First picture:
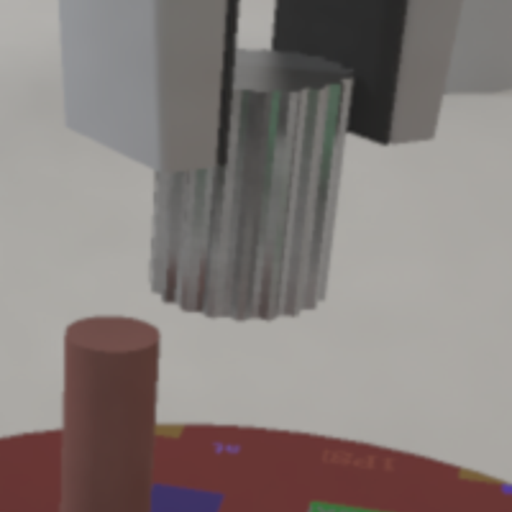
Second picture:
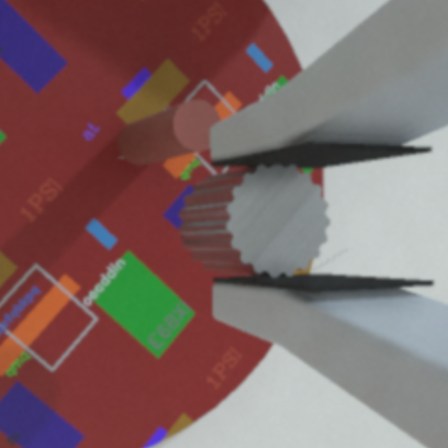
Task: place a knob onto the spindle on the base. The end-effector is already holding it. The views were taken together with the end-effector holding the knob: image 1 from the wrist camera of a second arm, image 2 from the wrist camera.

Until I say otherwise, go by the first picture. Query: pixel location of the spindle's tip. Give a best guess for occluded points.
[112, 333]
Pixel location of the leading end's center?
[237, 287]
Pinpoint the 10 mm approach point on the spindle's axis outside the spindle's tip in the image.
[116, 228]
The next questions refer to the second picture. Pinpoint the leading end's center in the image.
[226, 223]
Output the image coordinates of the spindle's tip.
[197, 125]
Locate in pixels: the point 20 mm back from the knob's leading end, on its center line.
[275, 220]
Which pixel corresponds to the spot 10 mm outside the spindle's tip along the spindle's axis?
[220, 118]
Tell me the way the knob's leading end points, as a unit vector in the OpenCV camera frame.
[-0.44, 0.03, 0.90]
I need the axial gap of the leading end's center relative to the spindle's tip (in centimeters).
0.04 cm
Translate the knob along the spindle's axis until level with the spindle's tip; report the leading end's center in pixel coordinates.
[225, 223]
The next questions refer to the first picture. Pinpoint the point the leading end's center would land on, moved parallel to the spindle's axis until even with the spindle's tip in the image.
[236, 290]
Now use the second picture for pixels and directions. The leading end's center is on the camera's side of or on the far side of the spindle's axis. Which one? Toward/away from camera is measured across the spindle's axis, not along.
far side
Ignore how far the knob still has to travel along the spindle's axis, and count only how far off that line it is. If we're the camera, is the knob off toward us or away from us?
away from us
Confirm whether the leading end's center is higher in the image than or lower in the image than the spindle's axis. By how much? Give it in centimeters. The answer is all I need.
lower, 1.75 cm
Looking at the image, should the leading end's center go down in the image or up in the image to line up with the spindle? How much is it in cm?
up, 1.75 cm
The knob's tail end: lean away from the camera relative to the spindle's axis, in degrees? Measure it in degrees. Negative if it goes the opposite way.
-1
